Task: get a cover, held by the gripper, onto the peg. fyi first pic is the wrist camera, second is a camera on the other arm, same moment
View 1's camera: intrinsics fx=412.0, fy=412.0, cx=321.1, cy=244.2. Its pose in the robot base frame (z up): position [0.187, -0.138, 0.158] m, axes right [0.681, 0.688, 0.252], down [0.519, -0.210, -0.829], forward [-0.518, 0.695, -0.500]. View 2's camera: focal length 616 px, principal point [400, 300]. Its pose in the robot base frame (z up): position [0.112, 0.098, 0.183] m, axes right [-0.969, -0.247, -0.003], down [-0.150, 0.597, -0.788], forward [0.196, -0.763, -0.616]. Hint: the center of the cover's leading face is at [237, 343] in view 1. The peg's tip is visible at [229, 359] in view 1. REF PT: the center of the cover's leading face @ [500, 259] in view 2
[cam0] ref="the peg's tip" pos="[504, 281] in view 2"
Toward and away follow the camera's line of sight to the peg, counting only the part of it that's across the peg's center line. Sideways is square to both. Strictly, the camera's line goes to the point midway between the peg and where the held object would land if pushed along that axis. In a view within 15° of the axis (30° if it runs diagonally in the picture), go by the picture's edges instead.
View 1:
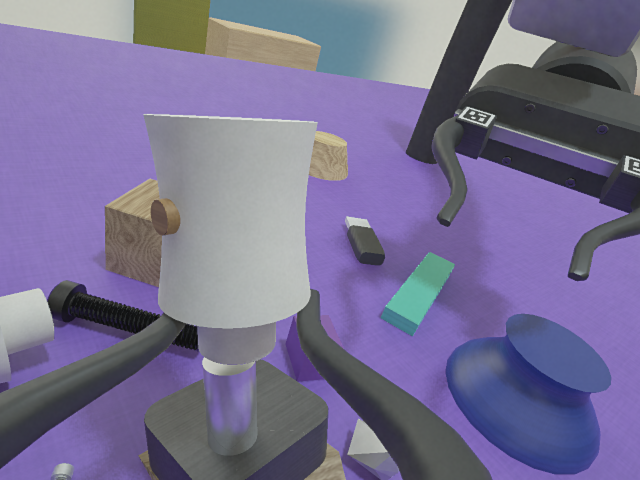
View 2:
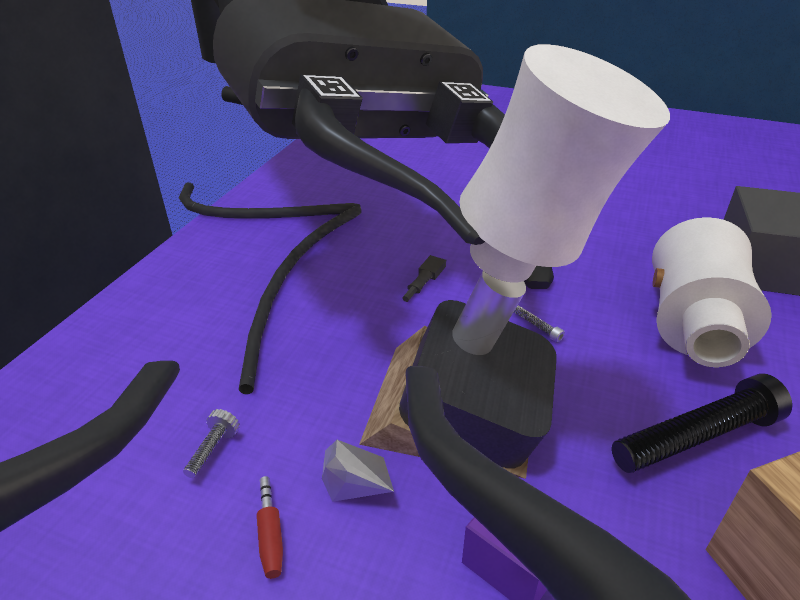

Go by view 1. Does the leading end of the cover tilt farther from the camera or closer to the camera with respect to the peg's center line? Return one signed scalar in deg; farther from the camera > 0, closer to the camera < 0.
-1
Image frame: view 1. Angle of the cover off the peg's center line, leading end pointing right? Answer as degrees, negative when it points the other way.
-1
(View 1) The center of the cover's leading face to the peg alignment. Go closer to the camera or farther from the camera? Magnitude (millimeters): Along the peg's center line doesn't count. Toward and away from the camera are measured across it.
farther, 3.8 mm
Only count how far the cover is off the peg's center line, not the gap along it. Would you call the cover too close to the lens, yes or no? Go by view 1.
Yes
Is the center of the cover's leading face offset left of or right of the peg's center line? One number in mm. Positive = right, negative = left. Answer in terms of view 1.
2.6
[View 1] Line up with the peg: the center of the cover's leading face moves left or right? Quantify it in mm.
left, 2.6 mm
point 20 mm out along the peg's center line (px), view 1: [226, 301]
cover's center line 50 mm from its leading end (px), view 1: [235, 174]
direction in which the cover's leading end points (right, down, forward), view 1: [-0.05, 0.95, 0.30]
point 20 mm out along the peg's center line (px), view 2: [529, 236]
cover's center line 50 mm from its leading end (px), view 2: [572, 129]
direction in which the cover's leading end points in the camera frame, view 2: [-0.29, 0.69, 0.67]
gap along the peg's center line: 7.7 mm
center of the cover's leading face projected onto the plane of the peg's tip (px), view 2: [491, 276]
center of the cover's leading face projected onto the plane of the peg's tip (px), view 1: [238, 365]
